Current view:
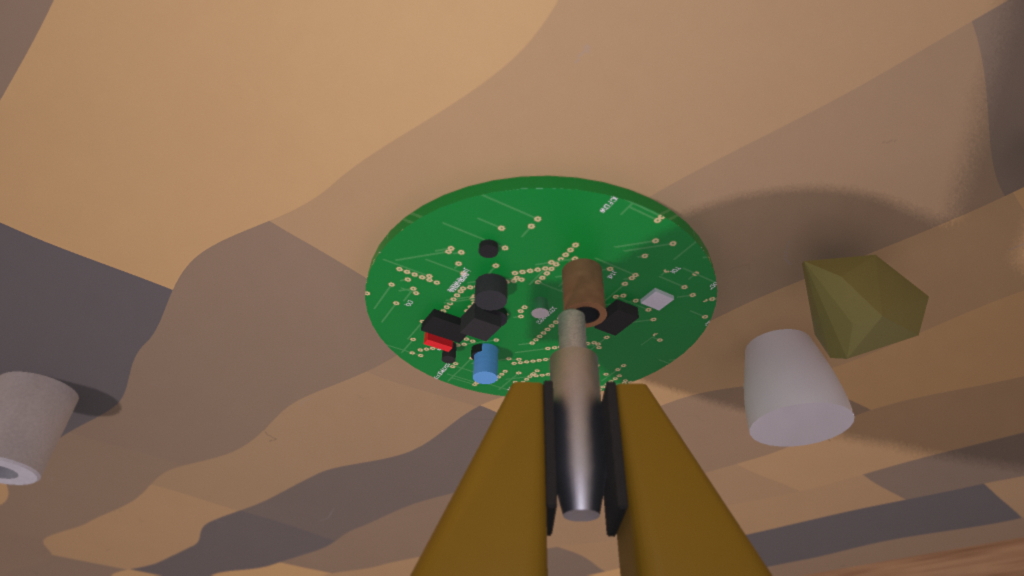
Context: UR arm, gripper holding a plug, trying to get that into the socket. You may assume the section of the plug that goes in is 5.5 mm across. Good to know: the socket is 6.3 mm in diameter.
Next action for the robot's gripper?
Shift the plug 3 mm right and 3 mm to the far side. Then push it straight in.
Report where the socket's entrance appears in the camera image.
(584, 315)
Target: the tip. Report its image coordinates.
(571, 313)
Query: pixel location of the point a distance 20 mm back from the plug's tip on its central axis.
(575, 400)
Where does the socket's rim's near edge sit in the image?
(584, 306)
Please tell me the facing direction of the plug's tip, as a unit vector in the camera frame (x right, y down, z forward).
[0.02, -0.79, 0.61]
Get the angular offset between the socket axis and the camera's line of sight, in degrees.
54
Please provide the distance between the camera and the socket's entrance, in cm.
13.6 cm
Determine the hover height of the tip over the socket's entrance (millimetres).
2
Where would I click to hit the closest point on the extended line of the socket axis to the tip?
(585, 322)
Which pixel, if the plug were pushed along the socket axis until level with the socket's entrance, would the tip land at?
(570, 306)
